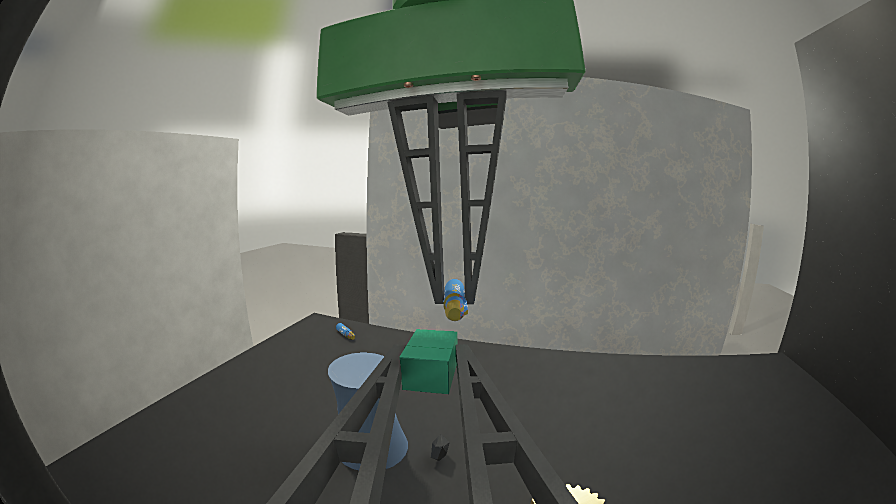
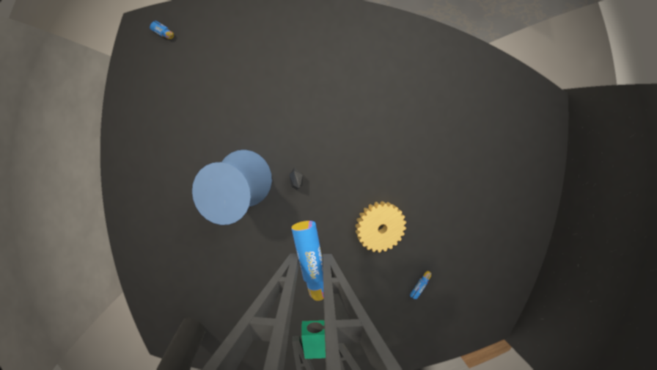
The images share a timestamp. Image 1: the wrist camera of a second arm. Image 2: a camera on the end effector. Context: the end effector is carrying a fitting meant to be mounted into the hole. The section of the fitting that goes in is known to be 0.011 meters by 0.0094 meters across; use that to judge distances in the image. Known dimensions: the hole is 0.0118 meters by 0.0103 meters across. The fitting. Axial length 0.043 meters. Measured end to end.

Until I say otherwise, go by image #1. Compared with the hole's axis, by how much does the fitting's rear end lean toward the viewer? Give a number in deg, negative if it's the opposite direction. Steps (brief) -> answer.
Tip at [454, 314]
30 mm back along its center line: [454, 295]
If it were straight, that would be at [461, 295]
The difference has a component of 2.5 px away from the viewer
At about 1.68 px/mm, that's 2.5 / 1.68 = 1.5 mm
Its rear end leans asin(1.5 / 30) = 3° that way, so its tip points toward the viewer
Final answer: -3
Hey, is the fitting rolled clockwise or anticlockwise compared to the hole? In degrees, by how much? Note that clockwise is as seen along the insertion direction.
2° clockwise
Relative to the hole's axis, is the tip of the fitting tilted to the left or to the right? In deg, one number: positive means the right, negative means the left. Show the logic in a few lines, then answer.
Tip at [454, 314]
30 mm back along its center line: [454, 295]
If it were straight, that would be at [461, 295]
The difference has a component of 6.6 px to the left
At about 1.78 px/mm, that's 6.6 / 1.78 = 3.7 mm
Its rear end leans asin(3.7 / 30) = 7° that way, so its tip points to the right
Final answer: 7
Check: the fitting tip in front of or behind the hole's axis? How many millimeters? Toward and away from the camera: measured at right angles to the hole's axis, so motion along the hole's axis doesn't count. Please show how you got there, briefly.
Image #1: tip at [454, 314], hole at [437, 345]
Image #2: tip at [319, 297], hole at [315, 327]
Let g be the gap along the axis, d the offset away from image #1's camera, and s the offset to the right in image #1
s ≈ 2.3 mm
In image #1 it looks 16.7 mm out along the axis: 0.48 g - 0.88 d + 0.02 s = 16.7
In image #2 it looks 17.1 mm out along the axis: 0.72 g + 0.66 d + 0.21 s = 17.1
Solving: g = 27.0 mm, d = -4.2 mm
Final answer: 4.2 mm in front
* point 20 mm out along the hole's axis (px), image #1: [445, 326]
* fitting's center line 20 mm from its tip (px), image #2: [312, 266]
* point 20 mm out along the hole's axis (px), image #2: [313, 303]
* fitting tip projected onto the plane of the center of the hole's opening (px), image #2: [321, 330]
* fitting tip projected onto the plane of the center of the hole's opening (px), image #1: [446, 338]
